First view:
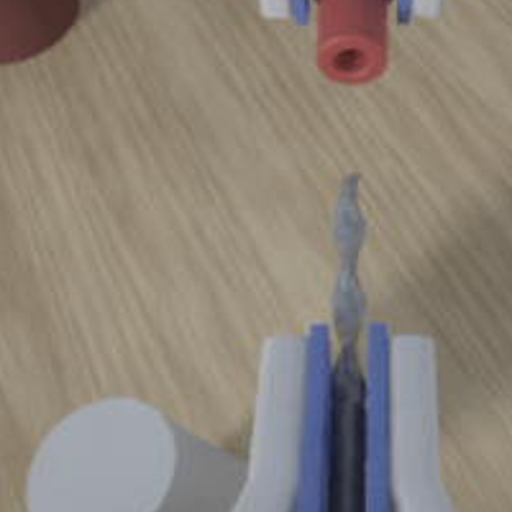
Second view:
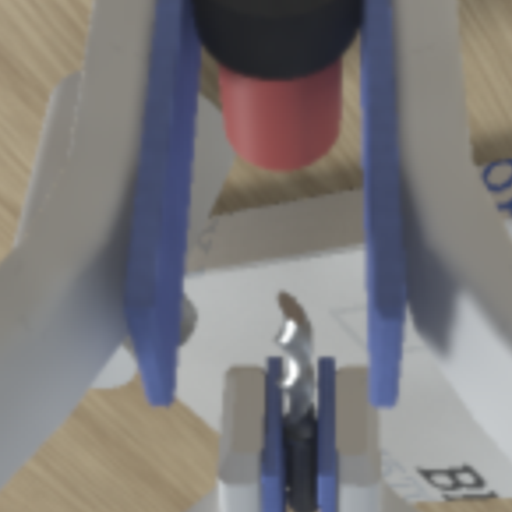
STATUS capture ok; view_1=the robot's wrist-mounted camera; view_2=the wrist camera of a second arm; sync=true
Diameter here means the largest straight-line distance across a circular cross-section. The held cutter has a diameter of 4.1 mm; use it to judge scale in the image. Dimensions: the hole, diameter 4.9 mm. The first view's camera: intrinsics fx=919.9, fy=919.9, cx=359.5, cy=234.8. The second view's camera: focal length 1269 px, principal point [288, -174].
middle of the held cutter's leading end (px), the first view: [349, 181]
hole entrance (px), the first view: [351, 63]
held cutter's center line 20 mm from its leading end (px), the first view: [348, 330]
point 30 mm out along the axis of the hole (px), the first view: [348, 246]
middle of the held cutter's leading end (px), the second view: [290, 308]
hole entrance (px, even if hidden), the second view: [282, 121]
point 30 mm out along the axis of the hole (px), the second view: [290, 287]
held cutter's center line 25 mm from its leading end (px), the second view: [298, 412]
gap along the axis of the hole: 23.8 mm
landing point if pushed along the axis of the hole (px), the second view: [284, 175]
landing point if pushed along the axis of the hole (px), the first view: [352, 36]
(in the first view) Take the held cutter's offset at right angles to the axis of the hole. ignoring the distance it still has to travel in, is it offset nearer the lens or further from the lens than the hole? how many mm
nearer the lens, 5.2 mm
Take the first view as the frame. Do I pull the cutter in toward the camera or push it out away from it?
Push it out away from the camera, 5.2 mm.
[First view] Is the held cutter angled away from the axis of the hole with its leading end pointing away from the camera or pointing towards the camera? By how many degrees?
0°
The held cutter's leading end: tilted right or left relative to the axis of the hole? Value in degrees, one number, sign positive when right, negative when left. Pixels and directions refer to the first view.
-1
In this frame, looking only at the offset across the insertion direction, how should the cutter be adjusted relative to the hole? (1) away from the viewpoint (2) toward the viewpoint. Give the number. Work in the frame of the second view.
1
